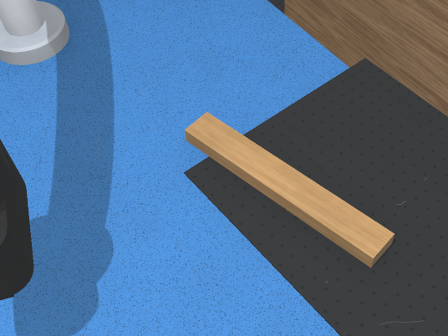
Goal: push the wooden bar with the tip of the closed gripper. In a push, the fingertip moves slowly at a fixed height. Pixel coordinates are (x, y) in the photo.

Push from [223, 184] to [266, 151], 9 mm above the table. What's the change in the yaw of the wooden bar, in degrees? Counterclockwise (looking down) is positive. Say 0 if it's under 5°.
-22
